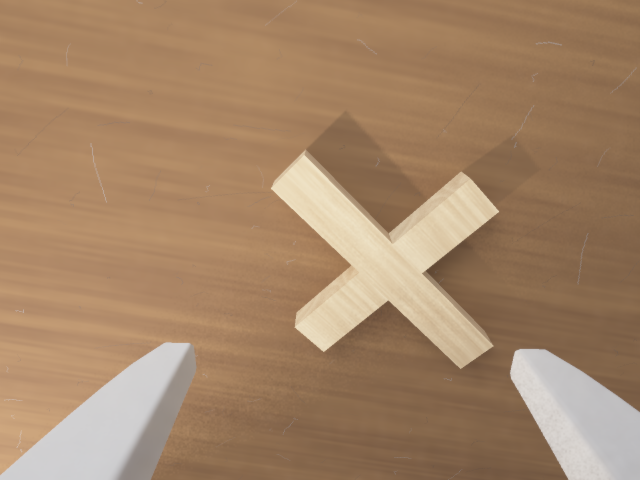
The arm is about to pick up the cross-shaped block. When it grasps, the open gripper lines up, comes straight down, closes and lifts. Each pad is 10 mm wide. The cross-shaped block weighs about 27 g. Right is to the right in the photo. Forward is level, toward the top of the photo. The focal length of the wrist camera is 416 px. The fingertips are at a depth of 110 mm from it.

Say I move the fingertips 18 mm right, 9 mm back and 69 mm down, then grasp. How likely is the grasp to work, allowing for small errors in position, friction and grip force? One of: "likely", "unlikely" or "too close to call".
too close to call

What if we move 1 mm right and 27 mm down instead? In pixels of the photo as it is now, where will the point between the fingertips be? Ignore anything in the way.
[351, 306]

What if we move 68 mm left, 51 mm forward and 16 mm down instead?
[92, 152]

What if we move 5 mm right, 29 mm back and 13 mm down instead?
[362, 408]
